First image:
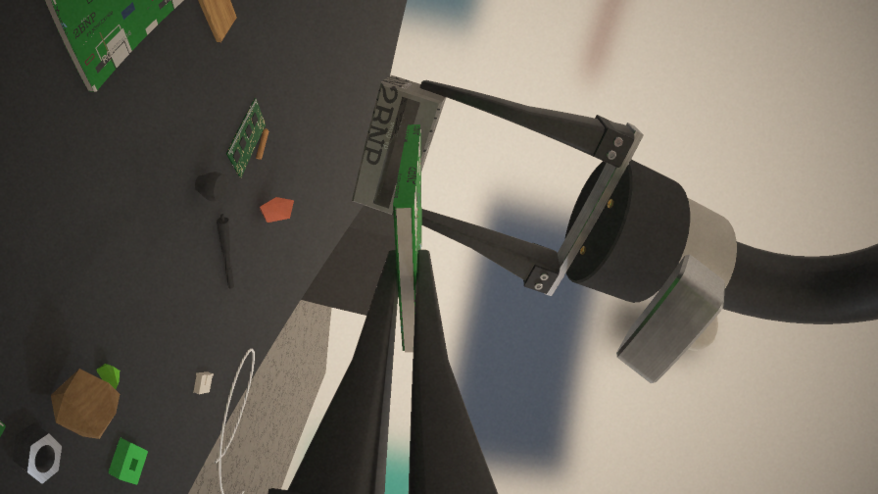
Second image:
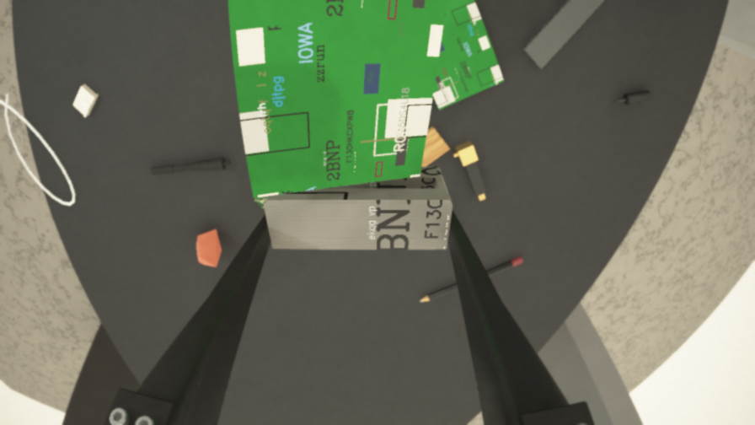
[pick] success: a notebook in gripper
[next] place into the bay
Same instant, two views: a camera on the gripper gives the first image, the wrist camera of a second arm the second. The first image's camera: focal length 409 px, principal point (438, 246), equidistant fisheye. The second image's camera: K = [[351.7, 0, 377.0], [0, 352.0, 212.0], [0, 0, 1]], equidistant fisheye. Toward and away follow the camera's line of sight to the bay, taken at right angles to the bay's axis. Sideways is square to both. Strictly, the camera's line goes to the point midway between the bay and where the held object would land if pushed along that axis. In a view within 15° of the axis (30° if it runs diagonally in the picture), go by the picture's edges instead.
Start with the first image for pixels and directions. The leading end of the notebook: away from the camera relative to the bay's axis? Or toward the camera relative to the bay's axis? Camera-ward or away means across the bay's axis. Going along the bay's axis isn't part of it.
away
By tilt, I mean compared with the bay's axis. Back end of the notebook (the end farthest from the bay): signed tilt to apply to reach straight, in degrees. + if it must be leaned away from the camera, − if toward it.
5.6°
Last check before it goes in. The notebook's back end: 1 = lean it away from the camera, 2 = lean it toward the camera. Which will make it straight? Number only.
1
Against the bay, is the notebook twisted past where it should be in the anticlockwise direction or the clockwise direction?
anticlockwise
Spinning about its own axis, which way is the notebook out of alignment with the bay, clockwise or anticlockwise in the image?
It's out anticlockwise.
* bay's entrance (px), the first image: (394, 155)
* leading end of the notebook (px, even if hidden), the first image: (415, 181)
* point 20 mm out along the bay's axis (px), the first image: (385, 169)
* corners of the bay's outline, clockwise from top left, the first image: (402, 96), (420, 102), (388, 208), (372, 203)
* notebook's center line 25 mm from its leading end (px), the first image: (413, 201)
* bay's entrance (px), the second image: (358, 182)
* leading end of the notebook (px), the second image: (338, 182)
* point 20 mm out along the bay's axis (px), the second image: (357, 137)
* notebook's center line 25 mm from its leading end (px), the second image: (338, 120)
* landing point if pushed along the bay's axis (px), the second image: (339, 201)
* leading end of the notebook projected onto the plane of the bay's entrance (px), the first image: (418, 175)
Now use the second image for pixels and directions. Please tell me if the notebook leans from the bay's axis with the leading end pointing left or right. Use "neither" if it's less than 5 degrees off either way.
neither
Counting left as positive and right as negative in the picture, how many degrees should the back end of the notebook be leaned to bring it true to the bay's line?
3.0°
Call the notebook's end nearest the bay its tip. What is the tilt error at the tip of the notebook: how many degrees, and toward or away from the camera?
9.0° away from the camera
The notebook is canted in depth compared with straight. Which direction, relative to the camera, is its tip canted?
Away from the camera
